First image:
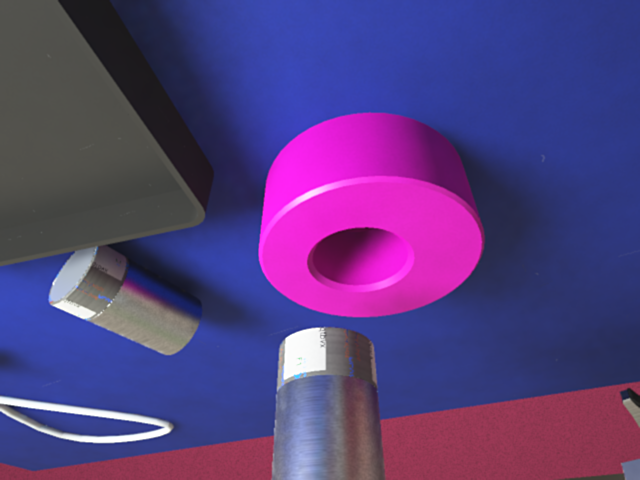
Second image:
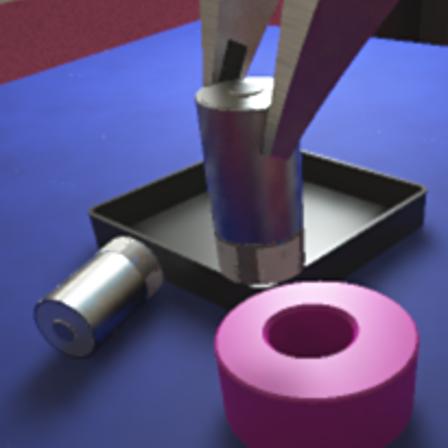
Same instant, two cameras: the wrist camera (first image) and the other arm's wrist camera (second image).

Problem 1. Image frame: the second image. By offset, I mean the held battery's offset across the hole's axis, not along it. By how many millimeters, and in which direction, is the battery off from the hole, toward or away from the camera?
4.9 mm away from the camera
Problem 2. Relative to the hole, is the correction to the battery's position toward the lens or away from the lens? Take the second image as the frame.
Toward the lens
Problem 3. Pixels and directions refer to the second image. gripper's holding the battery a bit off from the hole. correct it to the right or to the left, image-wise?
to the right
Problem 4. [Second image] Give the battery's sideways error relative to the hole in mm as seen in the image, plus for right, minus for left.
-17.1 mm
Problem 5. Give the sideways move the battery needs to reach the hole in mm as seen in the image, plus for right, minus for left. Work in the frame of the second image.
+17.1 mm
